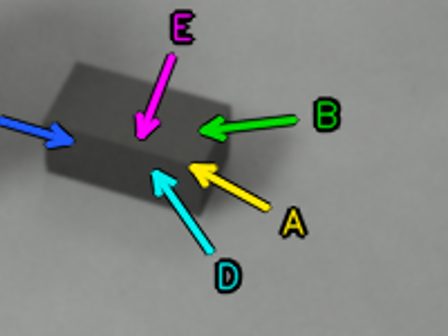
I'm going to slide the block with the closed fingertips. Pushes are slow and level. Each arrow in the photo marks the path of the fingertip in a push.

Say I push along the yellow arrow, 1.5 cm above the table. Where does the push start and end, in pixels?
From (266, 207) to (193, 167)

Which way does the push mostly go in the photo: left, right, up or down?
left

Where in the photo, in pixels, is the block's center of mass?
(137, 138)

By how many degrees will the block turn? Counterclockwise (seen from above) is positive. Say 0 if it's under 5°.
0
